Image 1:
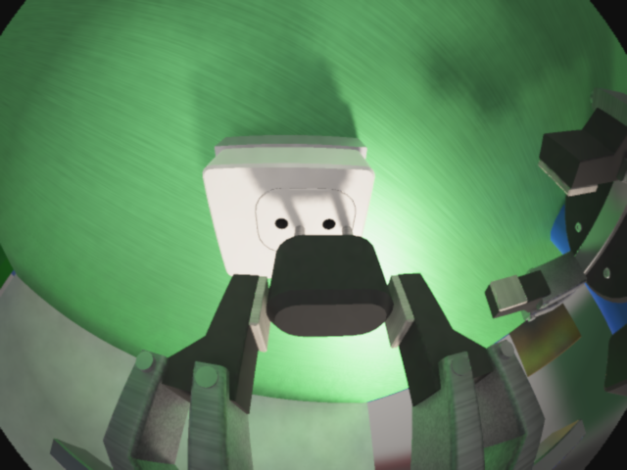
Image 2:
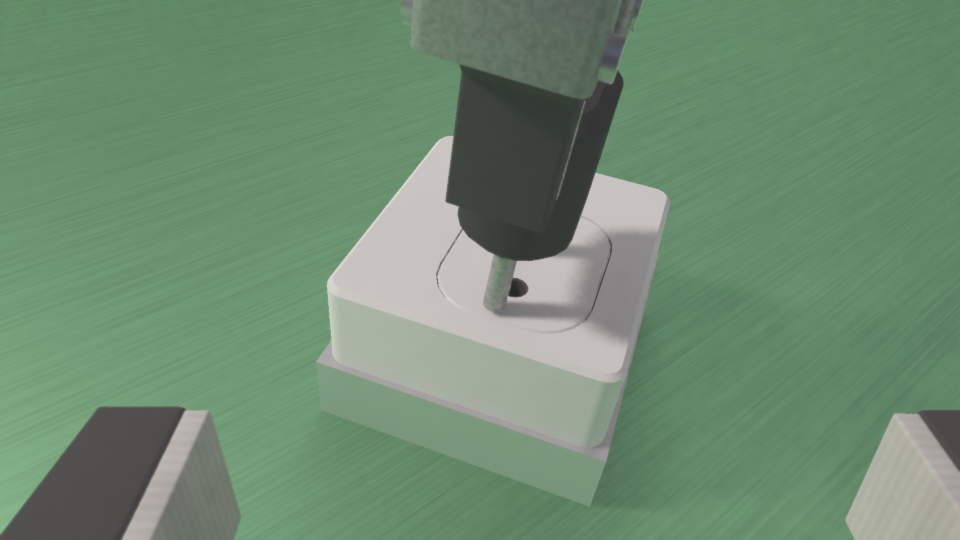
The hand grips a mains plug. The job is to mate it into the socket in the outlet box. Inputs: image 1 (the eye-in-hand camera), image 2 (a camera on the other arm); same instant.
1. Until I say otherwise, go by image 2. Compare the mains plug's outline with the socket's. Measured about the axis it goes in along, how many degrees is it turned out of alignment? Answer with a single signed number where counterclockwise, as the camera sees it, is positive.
+1.8 degrees
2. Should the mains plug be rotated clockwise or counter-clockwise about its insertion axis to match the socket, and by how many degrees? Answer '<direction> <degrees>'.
clockwise 1.8
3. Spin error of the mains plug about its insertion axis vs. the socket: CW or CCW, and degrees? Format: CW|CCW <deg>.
CCW 1.8
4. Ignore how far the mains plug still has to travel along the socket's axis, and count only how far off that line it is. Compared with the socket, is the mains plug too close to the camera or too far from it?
Too close
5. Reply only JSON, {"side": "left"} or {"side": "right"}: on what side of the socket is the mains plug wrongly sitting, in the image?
{"side": "left"}
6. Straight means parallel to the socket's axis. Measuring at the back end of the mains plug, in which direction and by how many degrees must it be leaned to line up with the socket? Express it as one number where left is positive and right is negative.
+4.2°
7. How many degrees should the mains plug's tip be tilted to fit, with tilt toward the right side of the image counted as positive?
4.2°
